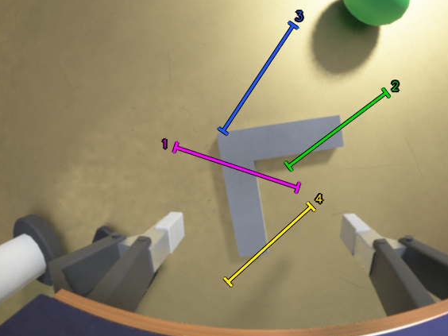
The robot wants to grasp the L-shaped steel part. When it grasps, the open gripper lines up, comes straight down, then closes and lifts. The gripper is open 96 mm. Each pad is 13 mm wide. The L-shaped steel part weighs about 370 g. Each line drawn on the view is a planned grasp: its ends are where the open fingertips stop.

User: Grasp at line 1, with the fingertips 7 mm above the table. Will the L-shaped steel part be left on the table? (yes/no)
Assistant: no
